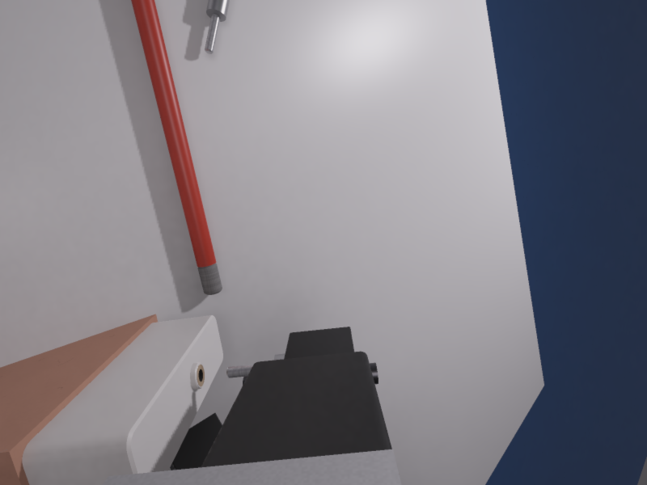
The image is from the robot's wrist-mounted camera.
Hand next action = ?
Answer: Shift the gripped part 2.1 mm to the far side. Then guide it straight in.
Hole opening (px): (200, 375)
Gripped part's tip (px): (227, 372)
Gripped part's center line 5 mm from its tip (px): (240, 371)
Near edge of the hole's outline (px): (198, 375)
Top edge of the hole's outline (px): (200, 368)
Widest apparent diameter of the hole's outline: 13 px
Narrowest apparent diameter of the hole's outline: 5 px
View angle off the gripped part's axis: 73.6°
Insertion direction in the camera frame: [-0.99, 0.13, 0.03]
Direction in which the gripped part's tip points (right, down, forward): [-0.99, 0.11, 0.02]
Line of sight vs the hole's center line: 69.5°
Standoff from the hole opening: 10.7 mm
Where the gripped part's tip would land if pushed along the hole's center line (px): (198, 376)
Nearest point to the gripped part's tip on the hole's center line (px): (229, 371)
